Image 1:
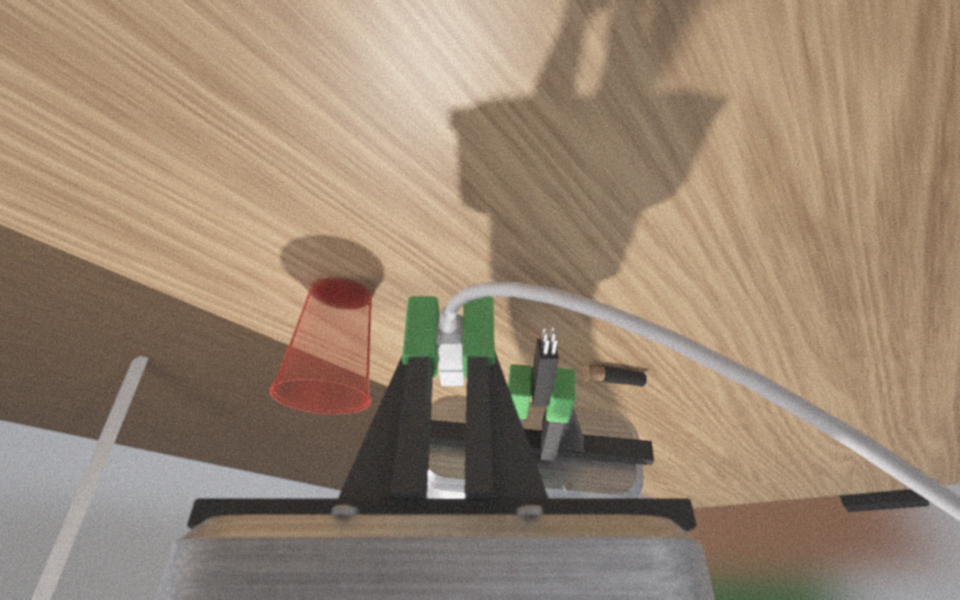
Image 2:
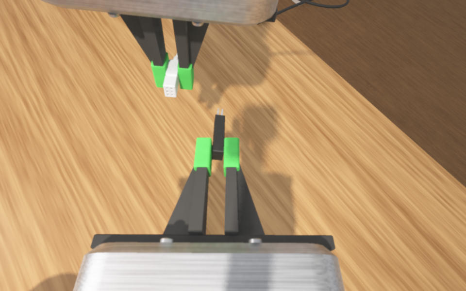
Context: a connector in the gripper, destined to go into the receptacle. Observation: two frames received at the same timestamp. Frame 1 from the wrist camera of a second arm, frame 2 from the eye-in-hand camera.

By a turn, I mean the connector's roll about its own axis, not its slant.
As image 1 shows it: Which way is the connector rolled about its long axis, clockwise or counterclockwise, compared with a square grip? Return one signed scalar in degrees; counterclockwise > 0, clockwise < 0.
9

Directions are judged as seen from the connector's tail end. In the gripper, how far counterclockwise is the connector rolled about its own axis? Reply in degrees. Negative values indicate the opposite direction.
-9
